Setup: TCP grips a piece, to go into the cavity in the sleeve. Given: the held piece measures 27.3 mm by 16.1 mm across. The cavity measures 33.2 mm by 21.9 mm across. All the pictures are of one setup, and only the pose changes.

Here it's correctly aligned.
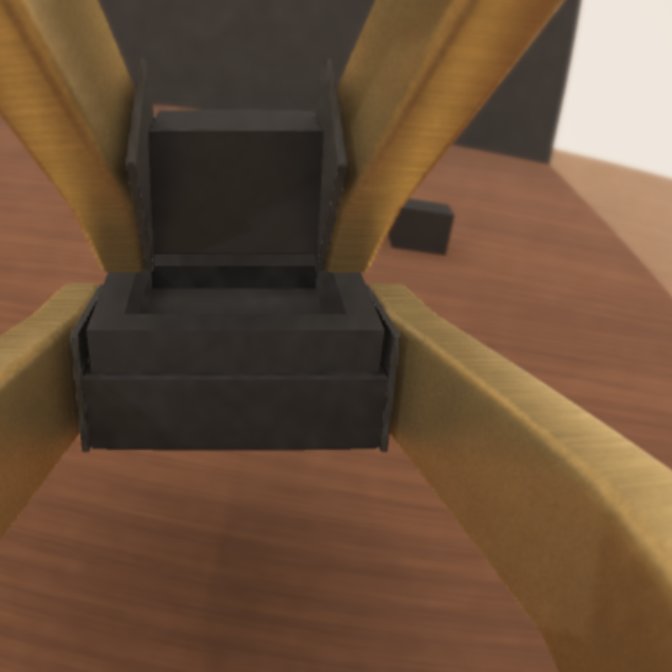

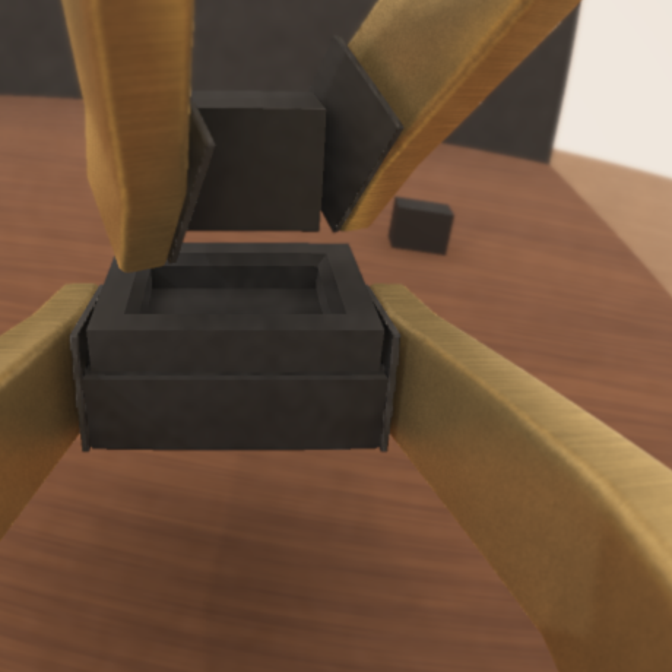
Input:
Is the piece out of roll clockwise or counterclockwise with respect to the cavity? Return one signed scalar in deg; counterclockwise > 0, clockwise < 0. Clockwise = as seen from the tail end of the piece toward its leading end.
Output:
0

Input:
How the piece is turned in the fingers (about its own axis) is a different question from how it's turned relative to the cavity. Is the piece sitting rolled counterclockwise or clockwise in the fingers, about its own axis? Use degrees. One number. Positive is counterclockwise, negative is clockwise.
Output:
-26

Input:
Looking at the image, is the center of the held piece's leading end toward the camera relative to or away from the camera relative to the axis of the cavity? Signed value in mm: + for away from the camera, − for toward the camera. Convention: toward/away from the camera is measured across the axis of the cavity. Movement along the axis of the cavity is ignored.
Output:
3

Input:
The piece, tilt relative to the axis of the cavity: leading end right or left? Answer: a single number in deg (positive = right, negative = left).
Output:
0

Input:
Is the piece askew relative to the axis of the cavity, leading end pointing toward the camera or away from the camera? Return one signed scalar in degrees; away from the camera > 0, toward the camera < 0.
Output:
0
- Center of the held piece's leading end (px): [238, 215]
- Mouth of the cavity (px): [234, 280]

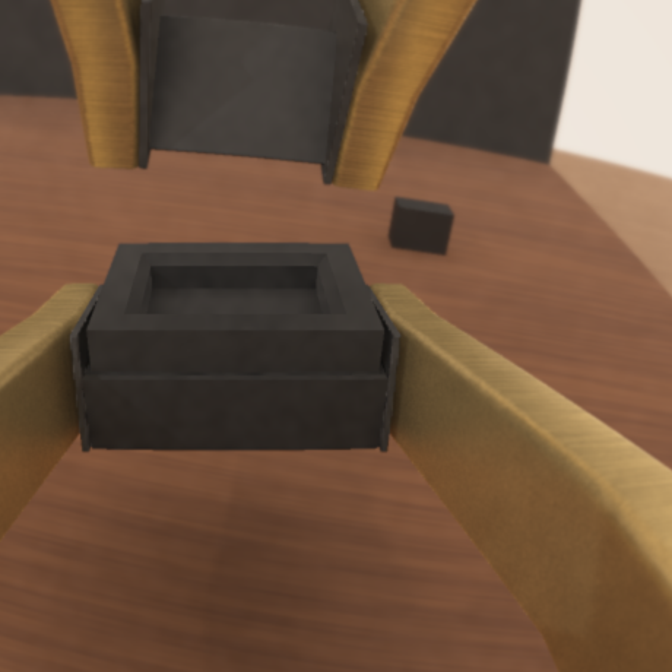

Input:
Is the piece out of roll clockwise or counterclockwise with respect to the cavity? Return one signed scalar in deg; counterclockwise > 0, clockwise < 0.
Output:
1

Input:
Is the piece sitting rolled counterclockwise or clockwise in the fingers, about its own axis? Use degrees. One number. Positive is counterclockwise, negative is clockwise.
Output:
0

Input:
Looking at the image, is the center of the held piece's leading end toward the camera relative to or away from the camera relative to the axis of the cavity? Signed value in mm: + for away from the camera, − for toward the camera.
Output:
-2

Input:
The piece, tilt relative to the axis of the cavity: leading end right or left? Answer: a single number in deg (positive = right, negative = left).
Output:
-5

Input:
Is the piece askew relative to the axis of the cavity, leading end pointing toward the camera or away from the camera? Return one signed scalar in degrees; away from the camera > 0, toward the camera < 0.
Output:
-14
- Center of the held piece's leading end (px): [235, 155]
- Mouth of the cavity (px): [234, 280]

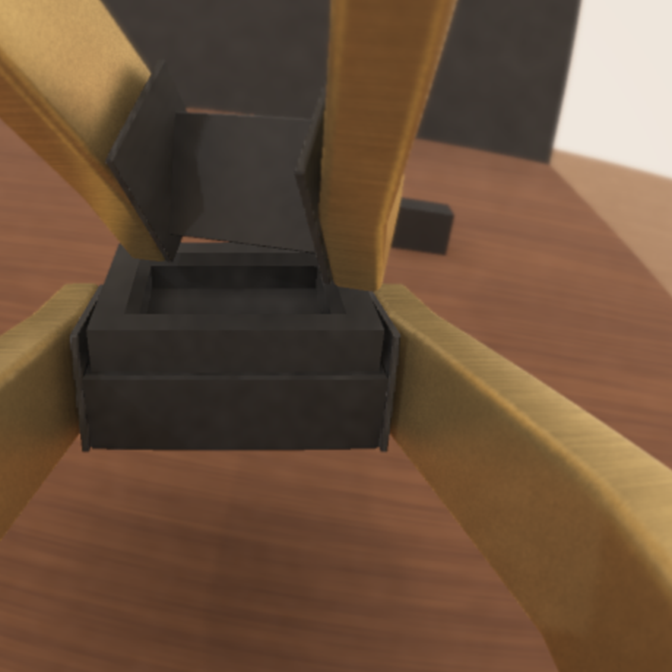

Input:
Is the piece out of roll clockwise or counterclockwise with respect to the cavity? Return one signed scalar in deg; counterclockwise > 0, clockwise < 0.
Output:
-23

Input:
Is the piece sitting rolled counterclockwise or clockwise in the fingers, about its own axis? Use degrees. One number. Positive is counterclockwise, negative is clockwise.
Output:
1

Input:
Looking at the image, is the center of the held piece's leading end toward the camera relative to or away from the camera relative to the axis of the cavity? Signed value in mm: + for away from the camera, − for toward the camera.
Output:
-1

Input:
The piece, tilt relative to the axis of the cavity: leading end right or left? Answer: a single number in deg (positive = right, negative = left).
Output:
-3

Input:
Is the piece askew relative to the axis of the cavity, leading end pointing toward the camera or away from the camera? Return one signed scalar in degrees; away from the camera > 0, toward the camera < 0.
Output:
-13
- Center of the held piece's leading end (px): [259, 238]
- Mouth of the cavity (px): [234, 280]

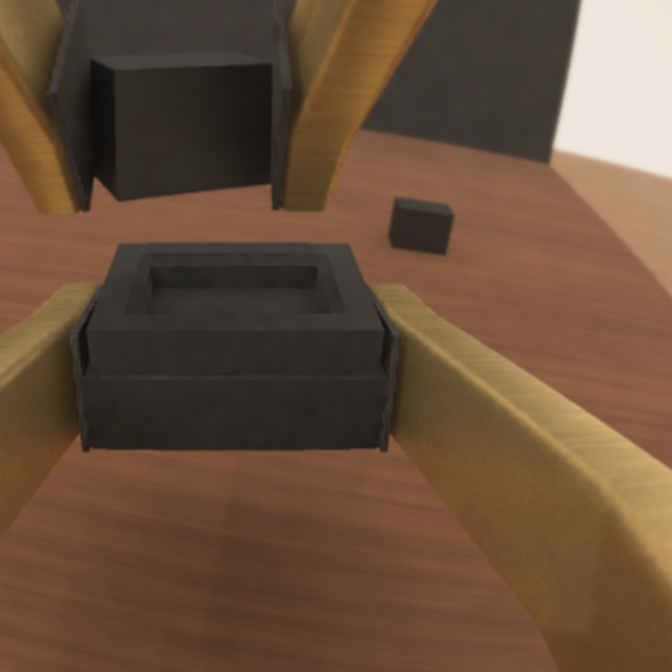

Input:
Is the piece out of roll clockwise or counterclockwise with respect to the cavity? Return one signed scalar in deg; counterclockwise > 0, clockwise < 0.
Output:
25

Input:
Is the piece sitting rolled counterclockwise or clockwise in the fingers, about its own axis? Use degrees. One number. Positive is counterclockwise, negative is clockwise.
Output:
25

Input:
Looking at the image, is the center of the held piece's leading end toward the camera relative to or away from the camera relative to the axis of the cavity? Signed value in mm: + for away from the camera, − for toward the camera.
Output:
3

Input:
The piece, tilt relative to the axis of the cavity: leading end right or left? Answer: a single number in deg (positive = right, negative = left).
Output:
-2

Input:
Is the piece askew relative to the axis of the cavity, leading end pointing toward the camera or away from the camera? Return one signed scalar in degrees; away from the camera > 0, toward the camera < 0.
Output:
0
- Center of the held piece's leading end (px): [179, 179]
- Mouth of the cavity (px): [234, 280]

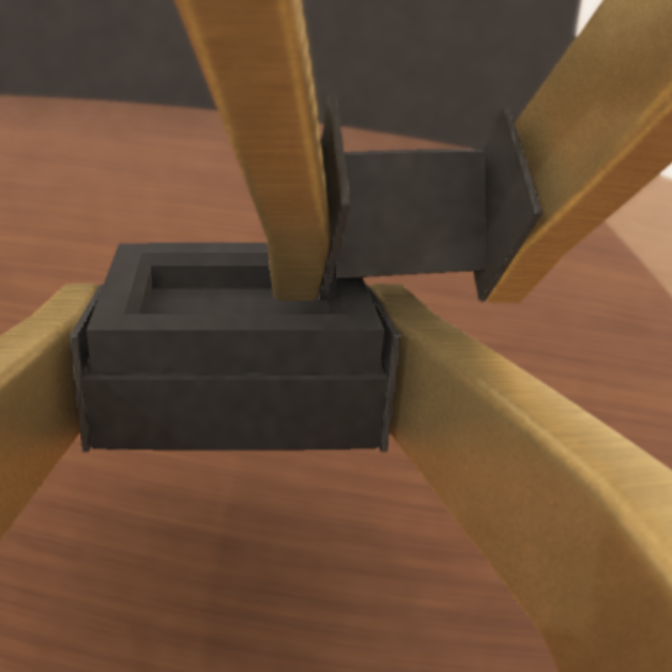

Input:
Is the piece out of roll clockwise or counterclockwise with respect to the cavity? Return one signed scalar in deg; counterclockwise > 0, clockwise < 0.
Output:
0

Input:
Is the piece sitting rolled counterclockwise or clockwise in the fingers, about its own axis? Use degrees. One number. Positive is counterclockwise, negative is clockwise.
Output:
-1

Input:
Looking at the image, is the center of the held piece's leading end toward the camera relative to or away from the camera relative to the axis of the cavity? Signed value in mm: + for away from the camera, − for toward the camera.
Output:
5

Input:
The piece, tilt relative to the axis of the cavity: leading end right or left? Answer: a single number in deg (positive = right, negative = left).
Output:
6

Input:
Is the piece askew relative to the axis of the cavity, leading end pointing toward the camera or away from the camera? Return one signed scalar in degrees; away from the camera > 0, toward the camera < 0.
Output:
-13
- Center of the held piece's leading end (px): [402, 266]
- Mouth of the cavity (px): [234, 280]

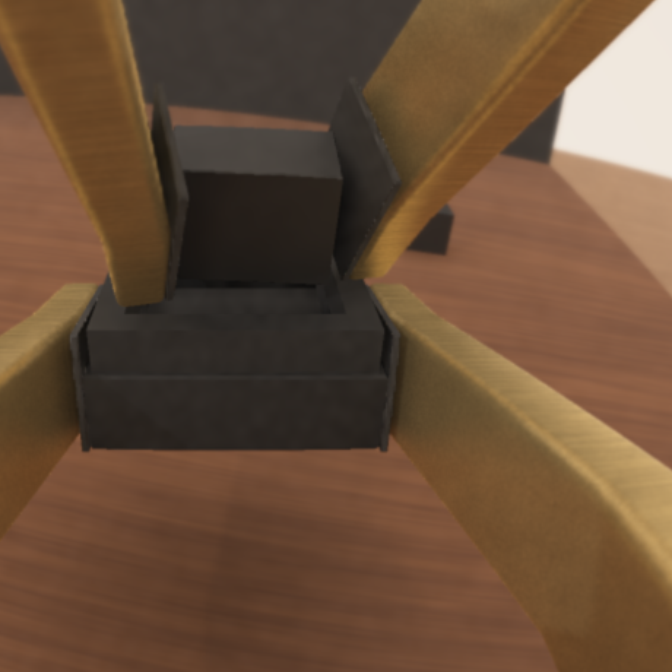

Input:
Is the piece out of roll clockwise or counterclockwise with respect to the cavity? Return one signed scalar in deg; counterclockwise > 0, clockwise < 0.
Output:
-2

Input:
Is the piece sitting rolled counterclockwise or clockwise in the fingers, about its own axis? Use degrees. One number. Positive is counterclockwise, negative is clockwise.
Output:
-17

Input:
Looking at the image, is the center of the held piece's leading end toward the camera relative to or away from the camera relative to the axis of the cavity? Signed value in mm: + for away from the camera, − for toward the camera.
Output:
0

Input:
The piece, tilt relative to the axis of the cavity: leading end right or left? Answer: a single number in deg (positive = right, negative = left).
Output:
-1

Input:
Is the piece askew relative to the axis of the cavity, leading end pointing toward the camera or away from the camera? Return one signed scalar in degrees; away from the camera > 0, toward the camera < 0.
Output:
13
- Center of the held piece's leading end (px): [249, 254]
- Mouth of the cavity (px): [234, 280]

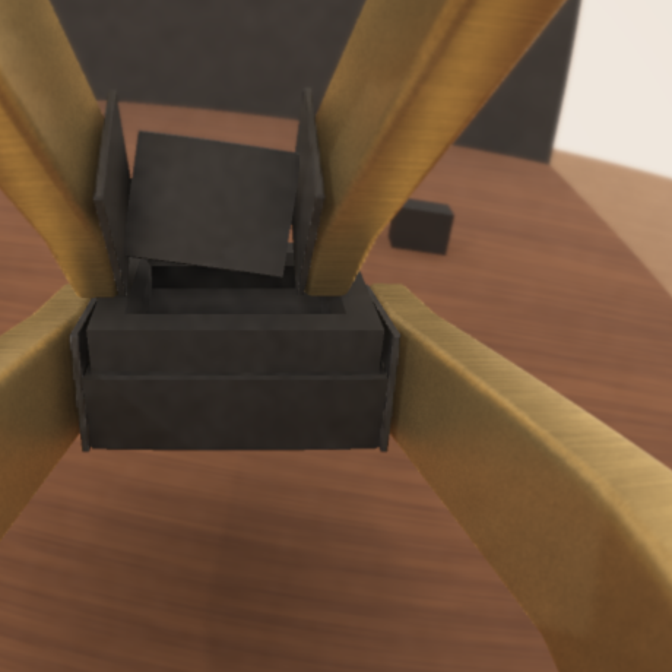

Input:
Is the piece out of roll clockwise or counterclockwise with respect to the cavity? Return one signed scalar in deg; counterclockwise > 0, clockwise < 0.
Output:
1

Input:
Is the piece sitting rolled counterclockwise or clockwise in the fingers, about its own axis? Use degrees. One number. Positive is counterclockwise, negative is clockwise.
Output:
1

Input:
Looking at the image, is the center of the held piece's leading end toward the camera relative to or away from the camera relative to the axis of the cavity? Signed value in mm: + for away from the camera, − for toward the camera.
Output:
0

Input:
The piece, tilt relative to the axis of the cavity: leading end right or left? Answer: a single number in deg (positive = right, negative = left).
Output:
-9

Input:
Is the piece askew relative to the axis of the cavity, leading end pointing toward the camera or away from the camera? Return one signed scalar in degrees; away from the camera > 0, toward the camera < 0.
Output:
-15
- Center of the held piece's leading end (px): [202, 260]
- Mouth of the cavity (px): [234, 280]
